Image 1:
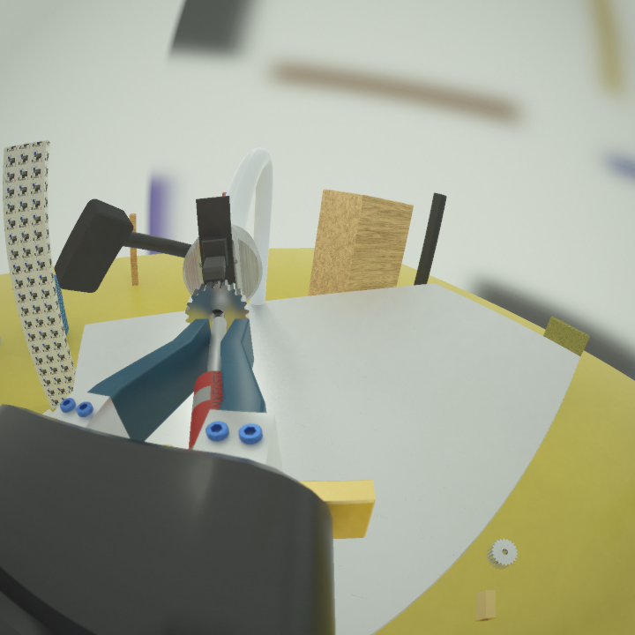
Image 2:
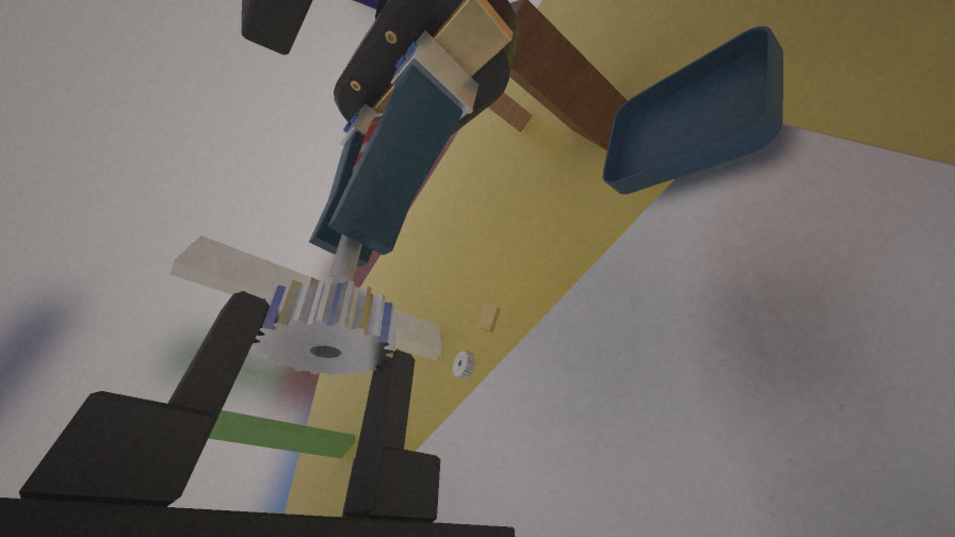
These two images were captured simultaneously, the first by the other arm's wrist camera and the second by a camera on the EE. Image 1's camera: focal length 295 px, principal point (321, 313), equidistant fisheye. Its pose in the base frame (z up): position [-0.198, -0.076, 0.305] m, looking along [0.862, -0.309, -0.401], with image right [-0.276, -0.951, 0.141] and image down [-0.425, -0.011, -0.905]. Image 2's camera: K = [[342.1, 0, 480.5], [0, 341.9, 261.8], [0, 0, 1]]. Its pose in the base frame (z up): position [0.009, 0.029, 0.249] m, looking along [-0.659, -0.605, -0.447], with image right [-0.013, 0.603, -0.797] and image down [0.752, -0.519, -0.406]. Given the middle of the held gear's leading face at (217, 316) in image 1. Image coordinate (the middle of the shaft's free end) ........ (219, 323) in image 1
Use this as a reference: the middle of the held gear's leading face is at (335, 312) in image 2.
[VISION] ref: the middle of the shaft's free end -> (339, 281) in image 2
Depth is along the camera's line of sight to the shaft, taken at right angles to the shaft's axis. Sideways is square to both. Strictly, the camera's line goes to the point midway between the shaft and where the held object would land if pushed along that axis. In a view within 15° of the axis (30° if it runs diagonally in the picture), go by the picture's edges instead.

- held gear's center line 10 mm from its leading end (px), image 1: (217, 310)
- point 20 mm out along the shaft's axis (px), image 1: (220, 309)
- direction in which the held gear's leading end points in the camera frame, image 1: [0.29, 0.35, -0.89]
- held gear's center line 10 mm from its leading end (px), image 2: (328, 343)
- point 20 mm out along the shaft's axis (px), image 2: (322, 337)
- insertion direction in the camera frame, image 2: [-0.02, -0.77, 0.64]
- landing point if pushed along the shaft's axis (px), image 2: (344, 280)
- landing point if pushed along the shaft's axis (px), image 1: (216, 325)

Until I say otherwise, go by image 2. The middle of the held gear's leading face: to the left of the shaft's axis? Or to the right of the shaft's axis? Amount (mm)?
1.4 mm right

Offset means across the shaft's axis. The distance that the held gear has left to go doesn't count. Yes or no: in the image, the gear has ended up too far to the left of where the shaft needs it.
No

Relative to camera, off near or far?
Near

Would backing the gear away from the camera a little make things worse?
No

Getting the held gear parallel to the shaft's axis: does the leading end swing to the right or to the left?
right

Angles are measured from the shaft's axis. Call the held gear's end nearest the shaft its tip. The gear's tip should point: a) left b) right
b

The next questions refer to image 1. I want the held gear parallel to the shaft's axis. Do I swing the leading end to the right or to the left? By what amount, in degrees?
0°
